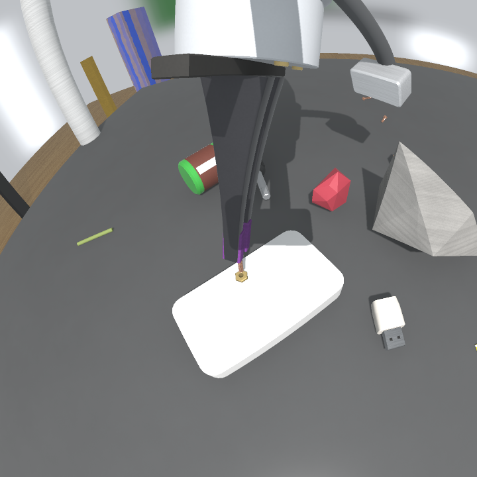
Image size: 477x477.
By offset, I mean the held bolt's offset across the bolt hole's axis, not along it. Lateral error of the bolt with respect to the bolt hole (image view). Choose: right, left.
Right
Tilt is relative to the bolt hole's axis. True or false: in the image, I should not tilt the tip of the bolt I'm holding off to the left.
True
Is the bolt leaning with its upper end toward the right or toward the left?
Its upper end is leaning toward the right.
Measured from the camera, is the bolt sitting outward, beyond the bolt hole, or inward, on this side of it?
Inward
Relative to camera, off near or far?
Near
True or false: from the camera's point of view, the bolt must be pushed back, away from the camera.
True
